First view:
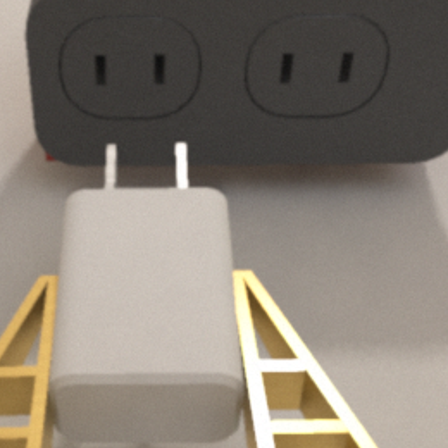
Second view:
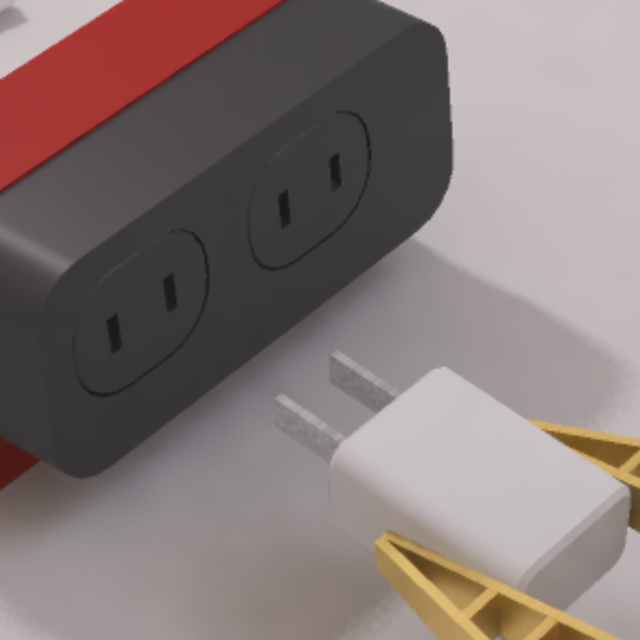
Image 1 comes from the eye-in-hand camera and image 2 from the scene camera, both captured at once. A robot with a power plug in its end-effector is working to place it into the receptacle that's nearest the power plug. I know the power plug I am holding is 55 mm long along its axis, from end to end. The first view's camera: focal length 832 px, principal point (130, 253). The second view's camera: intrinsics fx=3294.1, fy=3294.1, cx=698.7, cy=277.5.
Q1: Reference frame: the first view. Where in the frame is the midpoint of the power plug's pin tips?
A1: (146, 156)

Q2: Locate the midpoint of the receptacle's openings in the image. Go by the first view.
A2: (130, 70)

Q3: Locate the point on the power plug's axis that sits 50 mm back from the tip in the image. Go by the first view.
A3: (146, 384)

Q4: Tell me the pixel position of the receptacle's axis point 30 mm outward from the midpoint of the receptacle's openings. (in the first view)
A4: (130, 146)

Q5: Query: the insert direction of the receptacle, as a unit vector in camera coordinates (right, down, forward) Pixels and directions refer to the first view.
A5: [0.00, -0.65, 0.76]

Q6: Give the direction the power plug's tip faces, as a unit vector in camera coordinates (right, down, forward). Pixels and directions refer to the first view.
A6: [0.01, -0.75, 0.67]

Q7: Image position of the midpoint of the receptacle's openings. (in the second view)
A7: (142, 313)

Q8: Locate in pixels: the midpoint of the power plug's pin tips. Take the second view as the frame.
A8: (303, 385)

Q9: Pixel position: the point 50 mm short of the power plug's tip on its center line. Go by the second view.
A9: (549, 552)

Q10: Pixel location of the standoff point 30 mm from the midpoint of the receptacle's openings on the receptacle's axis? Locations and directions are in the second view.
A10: (282, 386)

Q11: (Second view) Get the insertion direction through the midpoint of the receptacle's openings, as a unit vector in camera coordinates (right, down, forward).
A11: [-0.80, -0.37, 0.47]

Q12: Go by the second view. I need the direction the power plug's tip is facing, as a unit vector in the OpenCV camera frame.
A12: [-0.78, -0.49, 0.38]

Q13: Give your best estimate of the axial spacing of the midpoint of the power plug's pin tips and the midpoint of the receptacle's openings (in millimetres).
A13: 31.7 mm

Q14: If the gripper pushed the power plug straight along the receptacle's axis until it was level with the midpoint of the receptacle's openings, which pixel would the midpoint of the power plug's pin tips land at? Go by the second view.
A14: (156, 309)

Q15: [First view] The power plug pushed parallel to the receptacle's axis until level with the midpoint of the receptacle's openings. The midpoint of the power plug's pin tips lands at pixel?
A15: (143, 74)

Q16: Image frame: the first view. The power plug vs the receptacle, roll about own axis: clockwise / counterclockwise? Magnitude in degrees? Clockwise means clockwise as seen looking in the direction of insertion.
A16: counterclockwise, 1°

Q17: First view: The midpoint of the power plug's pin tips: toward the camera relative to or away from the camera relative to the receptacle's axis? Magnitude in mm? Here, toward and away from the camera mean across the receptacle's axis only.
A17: away, 1.1 mm

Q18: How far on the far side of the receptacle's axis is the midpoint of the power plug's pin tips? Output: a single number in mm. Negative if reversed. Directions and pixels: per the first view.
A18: 1.1

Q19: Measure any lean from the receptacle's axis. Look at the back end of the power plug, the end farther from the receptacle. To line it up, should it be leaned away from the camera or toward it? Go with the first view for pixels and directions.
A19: Toward it

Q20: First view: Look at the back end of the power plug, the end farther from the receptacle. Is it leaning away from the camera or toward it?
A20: Away

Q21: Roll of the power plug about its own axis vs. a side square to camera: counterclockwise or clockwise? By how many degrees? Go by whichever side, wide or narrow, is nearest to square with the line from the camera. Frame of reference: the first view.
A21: counterclockwise, 1°

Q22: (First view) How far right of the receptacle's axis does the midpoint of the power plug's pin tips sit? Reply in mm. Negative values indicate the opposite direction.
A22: 2.9

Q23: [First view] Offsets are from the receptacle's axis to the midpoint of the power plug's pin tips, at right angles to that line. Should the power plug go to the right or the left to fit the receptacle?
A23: It should go to the left.

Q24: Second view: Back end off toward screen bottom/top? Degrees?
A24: Toward screen bottom, 6°

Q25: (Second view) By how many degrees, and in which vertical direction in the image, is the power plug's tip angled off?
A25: 6° up
